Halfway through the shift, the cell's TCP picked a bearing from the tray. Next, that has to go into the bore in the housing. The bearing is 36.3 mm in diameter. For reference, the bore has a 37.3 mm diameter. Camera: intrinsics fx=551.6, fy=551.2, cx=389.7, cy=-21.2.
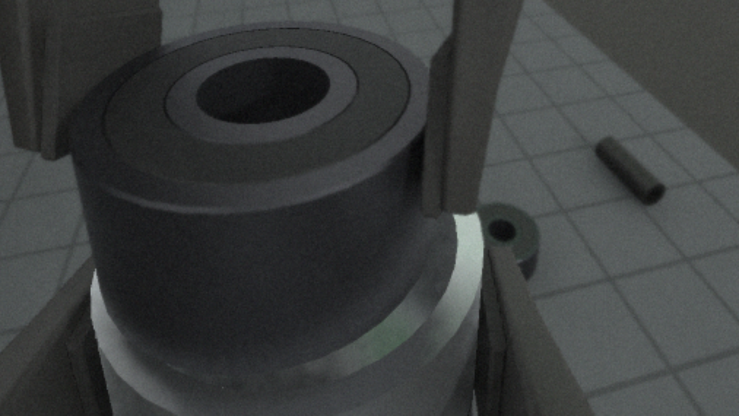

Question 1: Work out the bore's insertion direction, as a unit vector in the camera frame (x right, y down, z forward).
[0.00, 0.95, 0.32]
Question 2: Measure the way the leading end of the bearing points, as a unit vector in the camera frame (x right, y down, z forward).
[0.00, 0.95, 0.32]
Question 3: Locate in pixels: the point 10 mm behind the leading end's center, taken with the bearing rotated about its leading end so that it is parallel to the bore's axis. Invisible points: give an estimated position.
(269, 143)
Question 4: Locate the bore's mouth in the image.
(297, 227)
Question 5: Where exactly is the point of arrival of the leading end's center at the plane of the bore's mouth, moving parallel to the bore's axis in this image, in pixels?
(276, 230)
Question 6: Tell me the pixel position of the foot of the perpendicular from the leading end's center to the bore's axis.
(296, 215)
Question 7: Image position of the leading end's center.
(275, 217)
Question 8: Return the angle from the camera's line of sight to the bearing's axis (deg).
49°
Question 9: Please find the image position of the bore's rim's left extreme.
(126, 255)
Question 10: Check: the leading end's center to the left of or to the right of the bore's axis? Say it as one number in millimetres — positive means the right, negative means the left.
-2
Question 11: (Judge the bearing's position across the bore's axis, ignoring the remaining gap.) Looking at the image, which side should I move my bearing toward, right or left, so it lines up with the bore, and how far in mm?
Right, 2 mm
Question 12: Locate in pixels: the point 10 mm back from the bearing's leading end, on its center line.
(269, 143)
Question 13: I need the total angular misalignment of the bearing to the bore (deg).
0°
